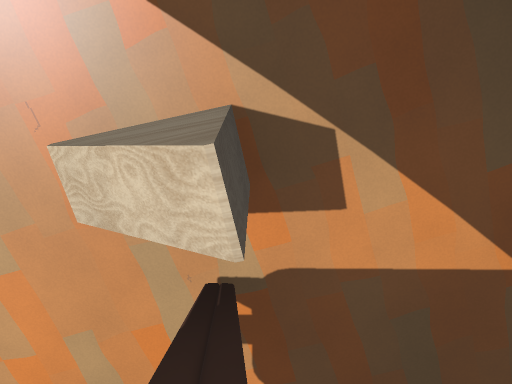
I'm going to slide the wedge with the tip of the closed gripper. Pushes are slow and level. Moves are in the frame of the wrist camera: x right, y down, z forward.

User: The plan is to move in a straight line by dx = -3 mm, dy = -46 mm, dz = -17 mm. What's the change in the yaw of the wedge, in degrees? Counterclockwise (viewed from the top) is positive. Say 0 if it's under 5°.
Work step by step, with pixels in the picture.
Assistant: The push goes from (219, 289) to (205, 156).
In the picture, it goes mostly up.
The center of mass is at (166, 175). Projected to the push's height, it's at (175, 163).
The push's line passes right of the center of mass.
Pushing up, right of the center of mass, turns it counterclockwise.
Answer: 25
